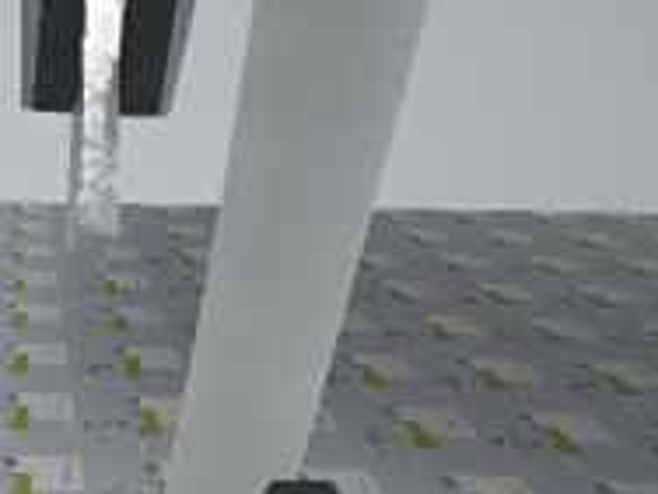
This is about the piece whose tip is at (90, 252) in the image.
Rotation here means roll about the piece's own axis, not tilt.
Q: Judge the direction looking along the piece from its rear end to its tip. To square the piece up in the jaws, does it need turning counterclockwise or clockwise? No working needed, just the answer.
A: clockwise
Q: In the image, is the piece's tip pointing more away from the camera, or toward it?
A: toward
